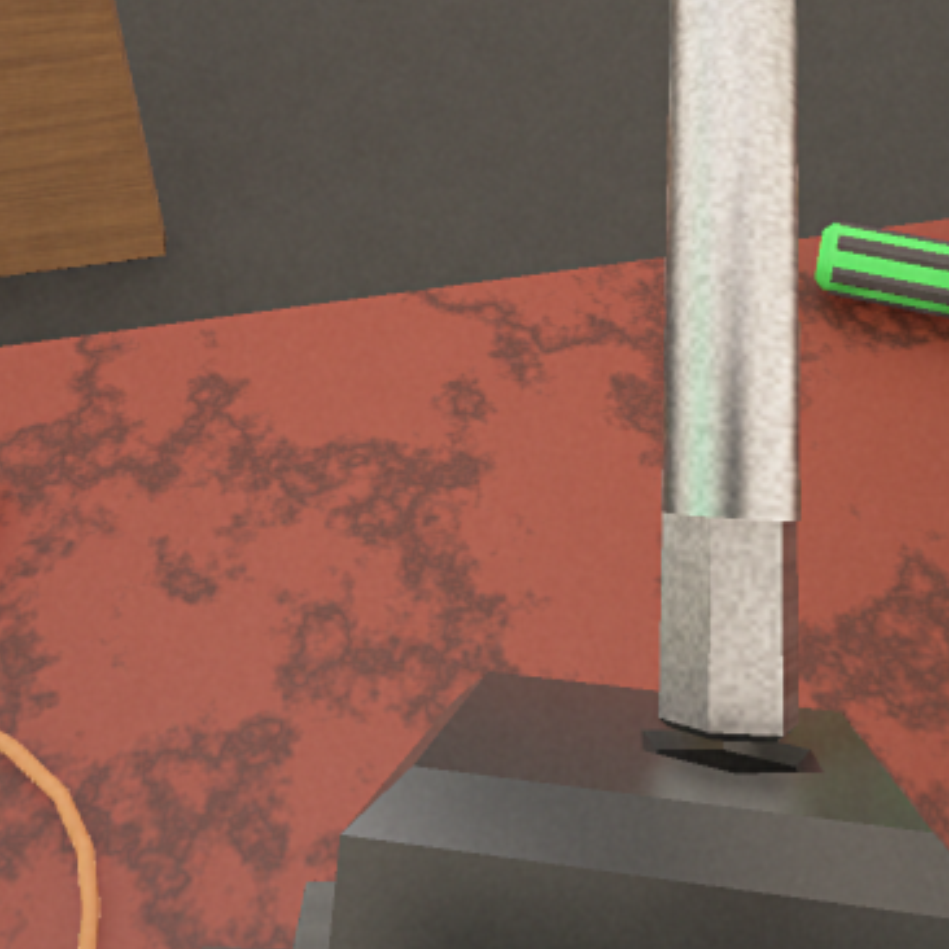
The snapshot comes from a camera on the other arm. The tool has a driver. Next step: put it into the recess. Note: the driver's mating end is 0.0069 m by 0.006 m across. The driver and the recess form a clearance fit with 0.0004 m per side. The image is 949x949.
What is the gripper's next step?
Roll the driver 18.6 degrees counterclockwise, as seen from its tail end. Then guide it straight in.

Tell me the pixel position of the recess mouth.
(728, 749)

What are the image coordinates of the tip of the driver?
(729, 729)

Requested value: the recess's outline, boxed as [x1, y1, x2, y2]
[657, 732, 803, 768]

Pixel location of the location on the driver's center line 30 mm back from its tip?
(732, 134)

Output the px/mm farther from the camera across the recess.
4.4

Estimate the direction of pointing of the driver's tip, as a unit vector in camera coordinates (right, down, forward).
[-0.05, 0.97, -0.24]

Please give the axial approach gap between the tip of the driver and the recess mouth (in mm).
0.8 mm

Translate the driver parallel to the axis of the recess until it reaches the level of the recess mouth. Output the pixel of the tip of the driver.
(728, 748)

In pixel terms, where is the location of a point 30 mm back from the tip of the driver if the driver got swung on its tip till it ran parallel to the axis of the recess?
(749, 134)

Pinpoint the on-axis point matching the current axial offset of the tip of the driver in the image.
(729, 731)
